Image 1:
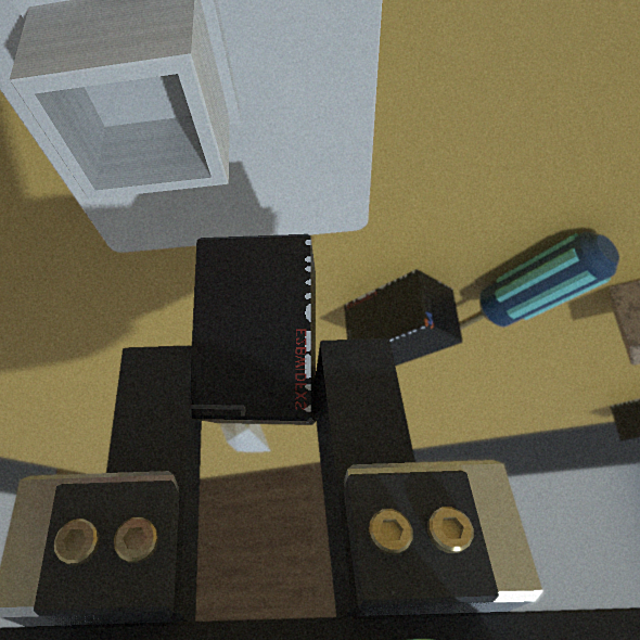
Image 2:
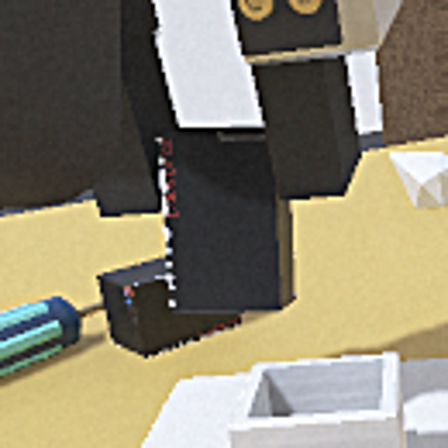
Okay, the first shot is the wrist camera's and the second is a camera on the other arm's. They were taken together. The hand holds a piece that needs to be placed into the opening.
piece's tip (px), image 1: (260, 254)
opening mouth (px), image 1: (131, 139)
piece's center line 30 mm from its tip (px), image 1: (257, 402)
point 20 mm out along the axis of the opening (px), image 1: (119, 237)
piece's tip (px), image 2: (236, 307)
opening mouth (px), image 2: (318, 387)
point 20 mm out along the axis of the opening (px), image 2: (303, 277)
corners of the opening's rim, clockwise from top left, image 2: (264, 368), (384, 358), (380, 409), (245, 419)
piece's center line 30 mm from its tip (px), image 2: (227, 152)
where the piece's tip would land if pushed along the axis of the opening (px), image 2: (242, 340)
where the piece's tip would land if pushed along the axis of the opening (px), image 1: (260, 226)
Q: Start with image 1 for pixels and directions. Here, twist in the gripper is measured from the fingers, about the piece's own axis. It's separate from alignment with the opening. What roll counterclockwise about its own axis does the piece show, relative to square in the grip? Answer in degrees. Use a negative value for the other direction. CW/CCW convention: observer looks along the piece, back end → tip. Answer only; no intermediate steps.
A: 8.1
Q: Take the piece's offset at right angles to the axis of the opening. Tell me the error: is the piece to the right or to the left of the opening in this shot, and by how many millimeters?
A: To the right, 24.7 millimeters
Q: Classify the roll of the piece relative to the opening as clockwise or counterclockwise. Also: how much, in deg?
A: 0.0°
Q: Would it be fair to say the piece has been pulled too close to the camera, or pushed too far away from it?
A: pushed
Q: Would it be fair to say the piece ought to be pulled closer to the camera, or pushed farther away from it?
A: pulled
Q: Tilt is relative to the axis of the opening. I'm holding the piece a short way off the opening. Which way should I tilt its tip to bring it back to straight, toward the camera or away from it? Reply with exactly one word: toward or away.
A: away
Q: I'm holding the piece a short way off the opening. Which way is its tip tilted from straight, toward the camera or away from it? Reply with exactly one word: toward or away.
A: toward
